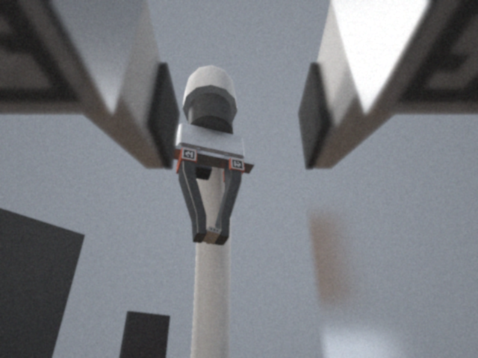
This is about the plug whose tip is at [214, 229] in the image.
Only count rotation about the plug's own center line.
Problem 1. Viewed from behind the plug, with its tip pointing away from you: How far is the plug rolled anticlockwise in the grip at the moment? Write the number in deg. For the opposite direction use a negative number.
+9

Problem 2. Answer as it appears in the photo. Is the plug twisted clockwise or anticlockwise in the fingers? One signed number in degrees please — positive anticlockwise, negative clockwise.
-9

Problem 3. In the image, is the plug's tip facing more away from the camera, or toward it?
toward
